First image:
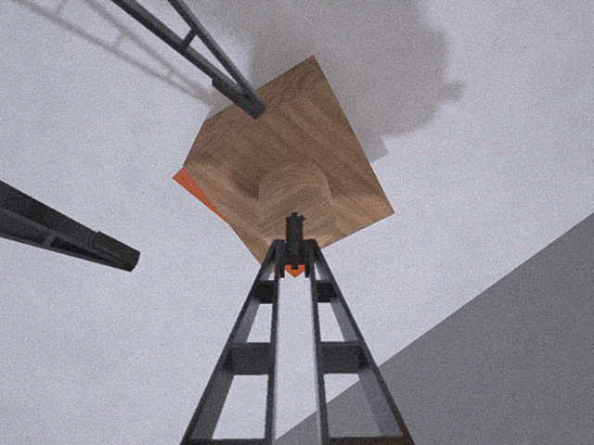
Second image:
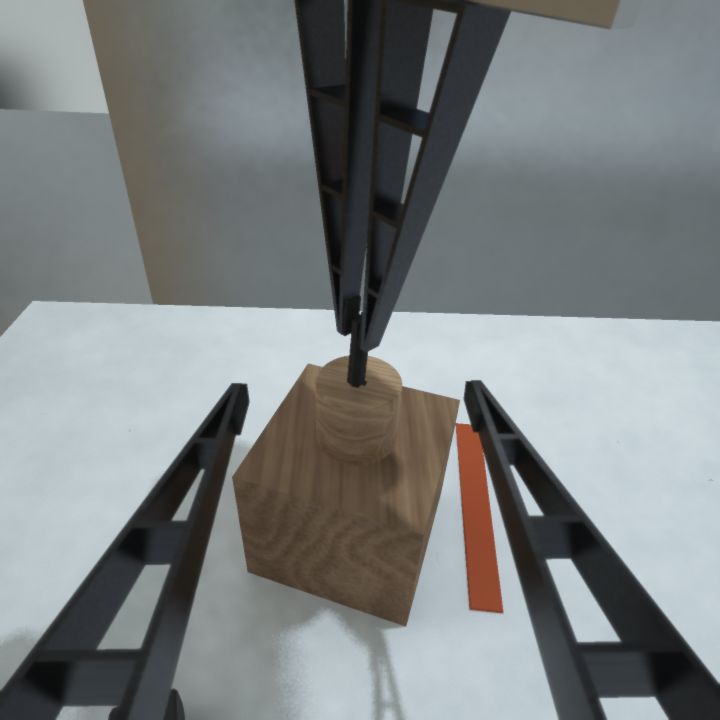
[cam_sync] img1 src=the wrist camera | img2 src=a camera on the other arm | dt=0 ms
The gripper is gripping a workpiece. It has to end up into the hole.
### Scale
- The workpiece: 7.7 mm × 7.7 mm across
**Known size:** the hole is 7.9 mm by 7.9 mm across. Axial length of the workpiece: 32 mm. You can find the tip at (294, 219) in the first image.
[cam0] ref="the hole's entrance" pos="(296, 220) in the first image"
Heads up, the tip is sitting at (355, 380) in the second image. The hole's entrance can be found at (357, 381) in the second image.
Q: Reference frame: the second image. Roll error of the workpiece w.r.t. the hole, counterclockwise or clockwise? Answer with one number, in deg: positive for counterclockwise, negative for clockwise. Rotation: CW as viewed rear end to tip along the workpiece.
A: -29

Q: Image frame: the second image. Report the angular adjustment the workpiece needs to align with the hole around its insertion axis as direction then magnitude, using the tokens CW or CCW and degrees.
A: CCW 29

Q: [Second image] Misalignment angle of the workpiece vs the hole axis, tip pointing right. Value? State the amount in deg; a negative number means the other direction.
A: -2

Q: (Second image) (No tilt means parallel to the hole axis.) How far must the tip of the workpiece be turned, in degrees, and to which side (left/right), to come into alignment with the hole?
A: 2 degrees, right

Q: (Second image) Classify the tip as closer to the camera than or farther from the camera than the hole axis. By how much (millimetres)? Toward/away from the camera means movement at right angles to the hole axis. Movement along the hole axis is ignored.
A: closer, 2.7 mm

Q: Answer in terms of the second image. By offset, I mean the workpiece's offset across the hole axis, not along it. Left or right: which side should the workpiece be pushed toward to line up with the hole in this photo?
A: right

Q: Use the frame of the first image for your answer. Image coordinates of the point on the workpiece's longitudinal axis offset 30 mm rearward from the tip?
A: (294, 258)

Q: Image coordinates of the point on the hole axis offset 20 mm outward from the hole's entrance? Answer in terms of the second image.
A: (359, 344)

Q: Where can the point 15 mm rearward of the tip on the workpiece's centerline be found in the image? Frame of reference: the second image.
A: (358, 353)

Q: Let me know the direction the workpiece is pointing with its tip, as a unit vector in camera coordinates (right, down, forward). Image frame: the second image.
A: [-0.08, 0.78, 0.62]

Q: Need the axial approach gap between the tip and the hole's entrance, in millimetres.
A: 2.9 mm

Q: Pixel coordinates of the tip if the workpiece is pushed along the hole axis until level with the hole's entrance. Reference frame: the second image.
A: (355, 385)

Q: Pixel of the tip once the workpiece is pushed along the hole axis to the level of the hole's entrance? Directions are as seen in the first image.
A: (293, 216)
